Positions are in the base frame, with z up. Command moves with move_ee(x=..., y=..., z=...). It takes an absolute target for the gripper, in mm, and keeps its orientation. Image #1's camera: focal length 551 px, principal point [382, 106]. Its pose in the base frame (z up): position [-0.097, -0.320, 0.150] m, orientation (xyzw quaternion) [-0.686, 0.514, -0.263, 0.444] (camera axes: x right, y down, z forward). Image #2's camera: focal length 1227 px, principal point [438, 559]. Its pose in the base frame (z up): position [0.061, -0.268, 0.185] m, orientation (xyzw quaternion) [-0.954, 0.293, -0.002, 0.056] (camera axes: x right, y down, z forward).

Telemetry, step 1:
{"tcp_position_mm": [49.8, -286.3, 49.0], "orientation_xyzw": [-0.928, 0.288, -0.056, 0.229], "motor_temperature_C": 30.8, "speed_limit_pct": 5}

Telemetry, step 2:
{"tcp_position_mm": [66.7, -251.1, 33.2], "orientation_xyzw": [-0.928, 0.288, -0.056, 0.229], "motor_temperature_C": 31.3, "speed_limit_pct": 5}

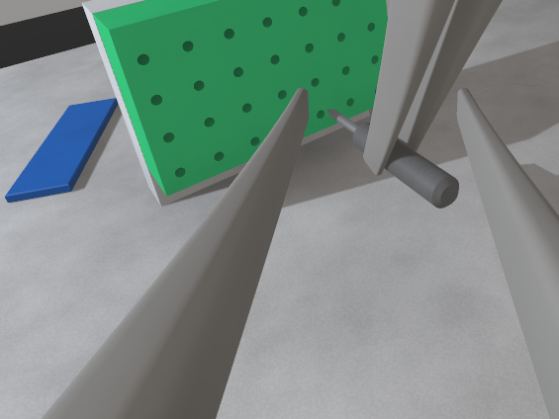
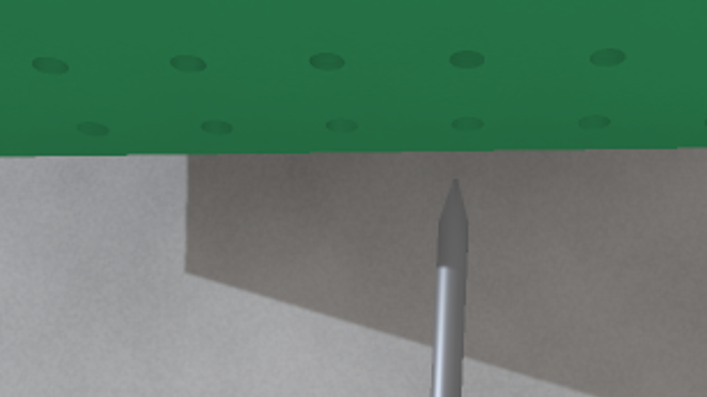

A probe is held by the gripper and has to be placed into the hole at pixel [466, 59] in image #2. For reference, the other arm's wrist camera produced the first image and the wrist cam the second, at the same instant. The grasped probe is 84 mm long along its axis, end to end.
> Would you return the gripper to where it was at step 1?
move_ee(x=49.8, y=-286.3, z=49.0)
